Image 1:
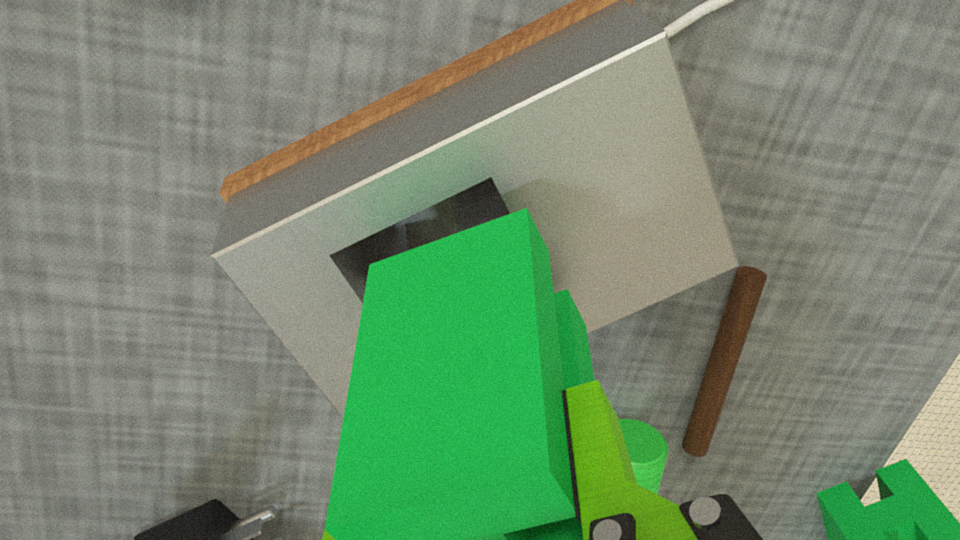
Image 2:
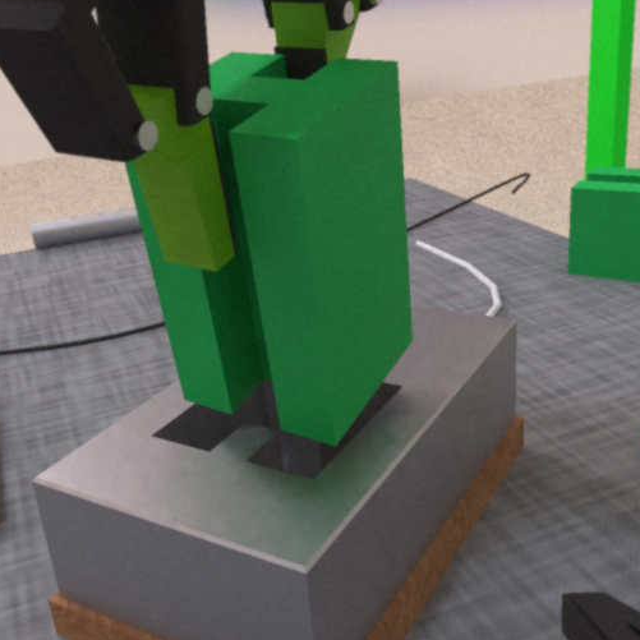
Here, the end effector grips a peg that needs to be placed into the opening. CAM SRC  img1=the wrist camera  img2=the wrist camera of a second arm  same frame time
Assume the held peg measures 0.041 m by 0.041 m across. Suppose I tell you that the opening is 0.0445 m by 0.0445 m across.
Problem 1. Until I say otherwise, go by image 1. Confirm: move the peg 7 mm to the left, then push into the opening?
Not yet. Tilt the peg's back end 9.0° to the right and 6.8° nearer to the camera, pivoting on its tip. Then make that move, and guide it straight in.
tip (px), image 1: (481, 295)
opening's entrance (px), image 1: (448, 283)
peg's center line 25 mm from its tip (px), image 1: (482, 370)
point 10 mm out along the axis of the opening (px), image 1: (453, 305)
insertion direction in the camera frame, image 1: [-0.14, -0.53, 0.84]
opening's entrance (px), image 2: (280, 410)
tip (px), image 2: (301, 369)
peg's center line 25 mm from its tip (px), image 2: (288, 283)
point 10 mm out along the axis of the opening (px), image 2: (276, 373)
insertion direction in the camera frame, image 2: [0.09, 0.92, 0.38]
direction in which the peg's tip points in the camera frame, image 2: [0.12, 0.83, 0.55]
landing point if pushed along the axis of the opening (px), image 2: (303, 399)
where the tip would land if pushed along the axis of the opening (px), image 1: (477, 278)

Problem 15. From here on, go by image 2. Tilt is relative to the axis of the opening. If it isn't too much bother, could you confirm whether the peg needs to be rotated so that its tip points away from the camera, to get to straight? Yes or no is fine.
No

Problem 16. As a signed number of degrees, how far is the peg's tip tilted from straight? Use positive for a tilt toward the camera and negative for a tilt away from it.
-11.0°

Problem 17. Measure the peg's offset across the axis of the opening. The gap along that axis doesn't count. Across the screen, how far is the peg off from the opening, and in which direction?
6 mm to the right

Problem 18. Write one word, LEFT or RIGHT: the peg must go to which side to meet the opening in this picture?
LEFT

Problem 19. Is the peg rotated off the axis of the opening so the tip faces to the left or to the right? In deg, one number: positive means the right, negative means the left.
2.5
